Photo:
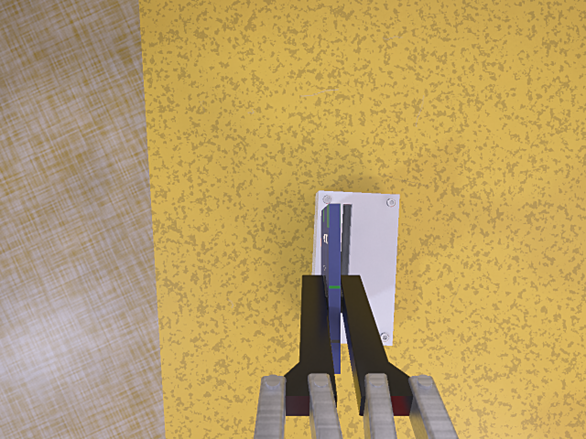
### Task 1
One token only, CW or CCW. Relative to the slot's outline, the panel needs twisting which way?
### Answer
CW
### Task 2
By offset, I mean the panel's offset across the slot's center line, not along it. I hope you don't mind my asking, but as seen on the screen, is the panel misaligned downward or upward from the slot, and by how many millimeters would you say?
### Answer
Downward, 4.6 mm
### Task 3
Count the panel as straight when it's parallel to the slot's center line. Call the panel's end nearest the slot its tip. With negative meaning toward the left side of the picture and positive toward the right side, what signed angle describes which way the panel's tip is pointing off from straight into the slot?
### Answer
+1.8°
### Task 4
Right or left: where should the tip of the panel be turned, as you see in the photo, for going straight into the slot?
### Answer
left
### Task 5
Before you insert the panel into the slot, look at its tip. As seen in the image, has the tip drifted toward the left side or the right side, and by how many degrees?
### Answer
The right side, 1.8 degrees
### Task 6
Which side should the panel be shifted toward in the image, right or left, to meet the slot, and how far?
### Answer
Right, 13.9 mm
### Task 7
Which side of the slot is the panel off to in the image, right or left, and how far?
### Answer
Left, 13.9 mm
